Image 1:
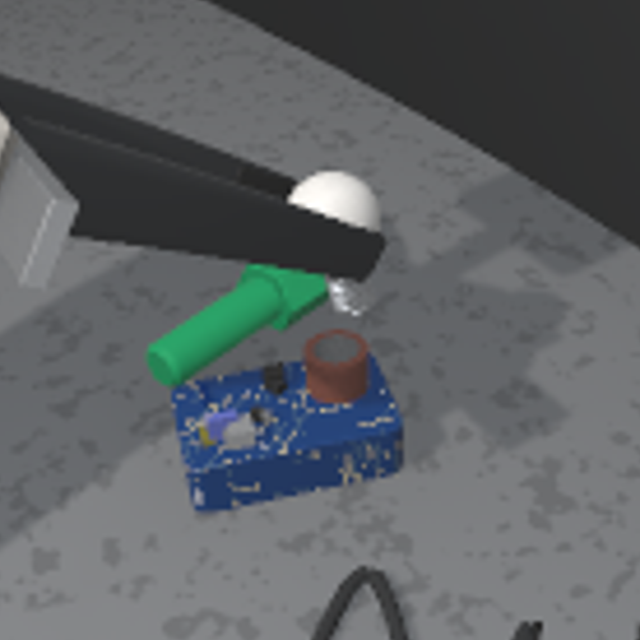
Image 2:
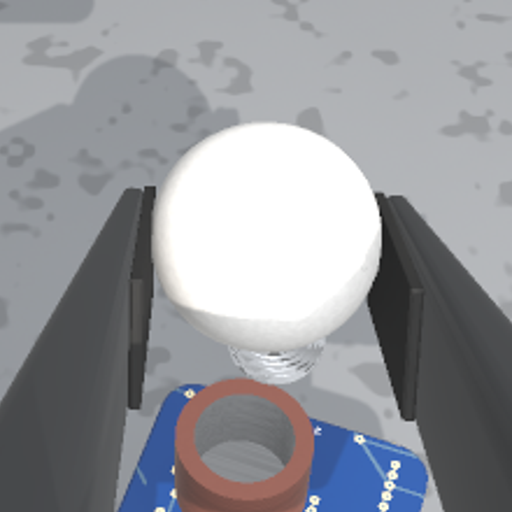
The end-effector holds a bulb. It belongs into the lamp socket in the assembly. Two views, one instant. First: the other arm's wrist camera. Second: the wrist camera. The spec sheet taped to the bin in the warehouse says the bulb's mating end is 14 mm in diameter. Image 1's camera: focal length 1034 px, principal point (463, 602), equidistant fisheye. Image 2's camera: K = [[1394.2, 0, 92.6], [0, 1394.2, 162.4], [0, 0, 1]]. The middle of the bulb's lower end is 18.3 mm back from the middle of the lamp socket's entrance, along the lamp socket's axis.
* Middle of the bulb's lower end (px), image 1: (354, 303)
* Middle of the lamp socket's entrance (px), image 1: (336, 348)
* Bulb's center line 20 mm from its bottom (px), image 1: (340, 250)
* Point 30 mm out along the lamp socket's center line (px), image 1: (333, 271)
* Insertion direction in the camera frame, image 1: [-0.05, 0.63, 0.78]
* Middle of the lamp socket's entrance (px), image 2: (244, 437)
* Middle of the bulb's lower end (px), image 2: (276, 342)
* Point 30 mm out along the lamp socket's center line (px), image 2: (254, 322)
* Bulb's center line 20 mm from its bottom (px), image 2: (269, 278)
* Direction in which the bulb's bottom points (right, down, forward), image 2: [0.16, 0.53, 0.83]
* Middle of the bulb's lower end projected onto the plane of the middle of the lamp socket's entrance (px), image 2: (269, 410)
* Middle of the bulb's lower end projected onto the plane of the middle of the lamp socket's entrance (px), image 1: (355, 349)
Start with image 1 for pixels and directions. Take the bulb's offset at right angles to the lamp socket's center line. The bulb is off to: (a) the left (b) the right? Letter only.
b
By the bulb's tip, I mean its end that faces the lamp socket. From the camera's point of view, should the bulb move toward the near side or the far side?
Toward the far side.
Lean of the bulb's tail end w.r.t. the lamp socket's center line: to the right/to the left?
Left
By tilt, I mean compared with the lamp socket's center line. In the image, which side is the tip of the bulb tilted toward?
Right
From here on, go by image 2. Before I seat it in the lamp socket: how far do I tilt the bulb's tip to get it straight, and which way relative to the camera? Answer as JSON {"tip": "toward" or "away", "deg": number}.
{"tip": "toward", "deg": 9.8}
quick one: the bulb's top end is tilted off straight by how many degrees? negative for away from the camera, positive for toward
+9.8°
